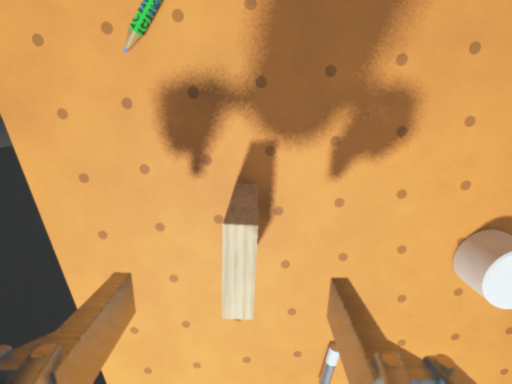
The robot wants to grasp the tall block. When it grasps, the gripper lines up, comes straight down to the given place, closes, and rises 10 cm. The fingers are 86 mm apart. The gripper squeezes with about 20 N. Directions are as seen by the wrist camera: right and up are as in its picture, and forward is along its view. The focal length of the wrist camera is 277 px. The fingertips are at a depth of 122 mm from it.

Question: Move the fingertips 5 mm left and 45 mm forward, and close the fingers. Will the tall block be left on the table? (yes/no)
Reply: no

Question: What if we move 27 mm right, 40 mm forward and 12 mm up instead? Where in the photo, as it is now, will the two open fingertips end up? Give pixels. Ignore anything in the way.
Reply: (209, 248) and (355, 251)

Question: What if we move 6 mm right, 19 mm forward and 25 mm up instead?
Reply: (162, 229) and (331, 233)

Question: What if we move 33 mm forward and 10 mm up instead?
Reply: (159, 253) and (312, 257)

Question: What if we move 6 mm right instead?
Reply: (146, 293) and (341, 297)

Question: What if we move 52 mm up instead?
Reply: (133, 175) and (328, 180)

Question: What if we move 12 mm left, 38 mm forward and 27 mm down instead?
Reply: (141, 316) and (289, 319)

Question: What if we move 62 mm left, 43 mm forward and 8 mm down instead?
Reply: (61, 280) and (205, 284)
